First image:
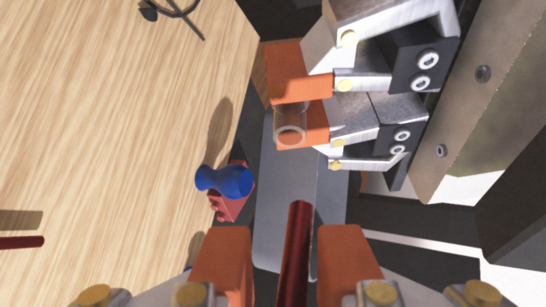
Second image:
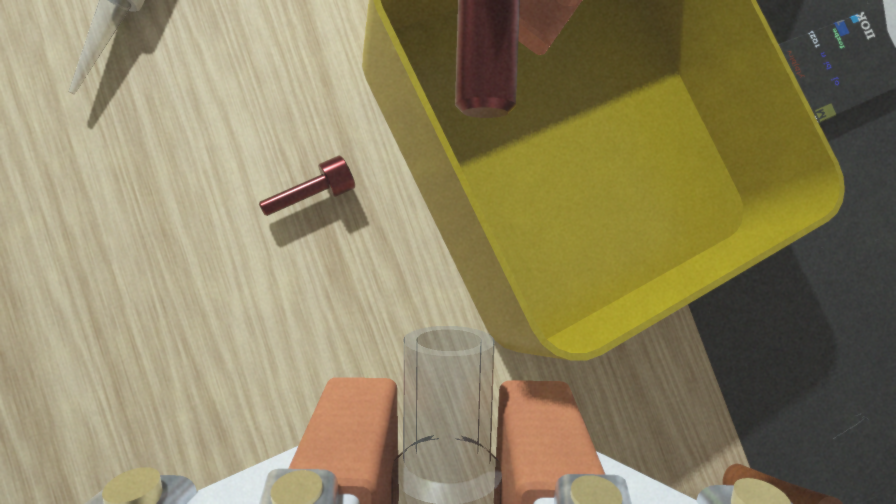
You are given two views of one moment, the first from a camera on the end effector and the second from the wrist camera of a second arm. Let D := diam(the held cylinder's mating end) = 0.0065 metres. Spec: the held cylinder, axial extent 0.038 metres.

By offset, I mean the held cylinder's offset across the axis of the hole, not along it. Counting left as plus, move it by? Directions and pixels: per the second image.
4 mm
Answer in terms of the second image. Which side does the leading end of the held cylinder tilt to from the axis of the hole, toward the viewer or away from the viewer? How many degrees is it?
6° toward
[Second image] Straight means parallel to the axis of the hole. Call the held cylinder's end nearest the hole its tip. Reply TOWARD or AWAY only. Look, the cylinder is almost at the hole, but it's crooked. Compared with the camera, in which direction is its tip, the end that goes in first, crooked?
TOWARD
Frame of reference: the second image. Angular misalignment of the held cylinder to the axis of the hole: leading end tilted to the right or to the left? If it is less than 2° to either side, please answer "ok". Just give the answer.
ok
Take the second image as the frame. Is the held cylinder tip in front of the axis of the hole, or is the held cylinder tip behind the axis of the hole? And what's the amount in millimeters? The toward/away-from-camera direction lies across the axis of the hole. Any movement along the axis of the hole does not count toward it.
4 mm in front
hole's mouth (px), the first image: (289, 137)
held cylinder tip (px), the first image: (301, 204)
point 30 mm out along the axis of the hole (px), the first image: (288, 222)
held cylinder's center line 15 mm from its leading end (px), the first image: (295, 261)
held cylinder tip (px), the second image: (485, 112)
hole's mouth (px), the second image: (449, 339)
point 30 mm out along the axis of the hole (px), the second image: (453, 85)
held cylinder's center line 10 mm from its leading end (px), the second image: (488, 17)
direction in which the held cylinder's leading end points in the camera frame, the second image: [-0.03, 1.00, 0.05]
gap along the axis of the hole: 27 mm
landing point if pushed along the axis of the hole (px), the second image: (478, 350)
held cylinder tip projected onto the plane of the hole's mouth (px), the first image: (300, 129)
